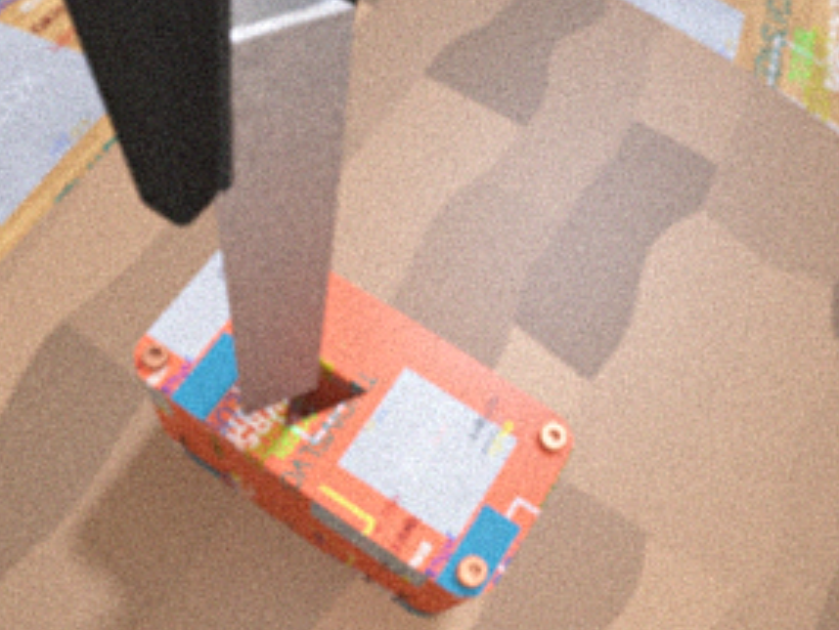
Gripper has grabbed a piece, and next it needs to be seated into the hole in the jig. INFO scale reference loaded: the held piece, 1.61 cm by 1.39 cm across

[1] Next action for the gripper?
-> Move the piece 9.0 mm to the right and 1.1 mm away from the viewer. Then guide it straight in.

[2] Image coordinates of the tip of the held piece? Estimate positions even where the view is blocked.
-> (271, 384)

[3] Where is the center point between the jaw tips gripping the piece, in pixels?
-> (246, 132)

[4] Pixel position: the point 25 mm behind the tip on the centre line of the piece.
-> (269, 329)

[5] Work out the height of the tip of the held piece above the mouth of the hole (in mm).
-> 4.1

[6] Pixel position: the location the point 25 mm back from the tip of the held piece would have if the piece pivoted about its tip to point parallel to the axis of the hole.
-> (269, 329)

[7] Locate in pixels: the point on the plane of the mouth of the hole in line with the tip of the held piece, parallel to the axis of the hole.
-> (271, 391)
